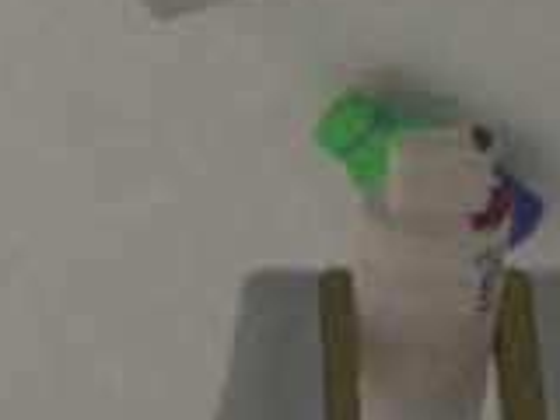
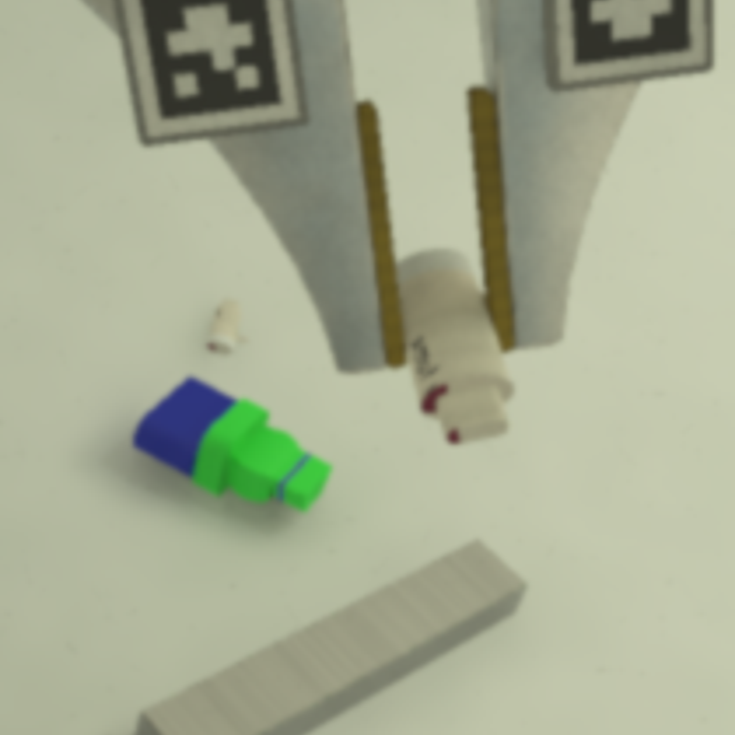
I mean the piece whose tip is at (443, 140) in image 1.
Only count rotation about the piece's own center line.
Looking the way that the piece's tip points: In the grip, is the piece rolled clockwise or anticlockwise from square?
clockwise
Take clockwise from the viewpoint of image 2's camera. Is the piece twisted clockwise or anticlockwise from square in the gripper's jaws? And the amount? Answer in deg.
anticlockwise, 4°
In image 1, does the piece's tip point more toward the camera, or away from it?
toward
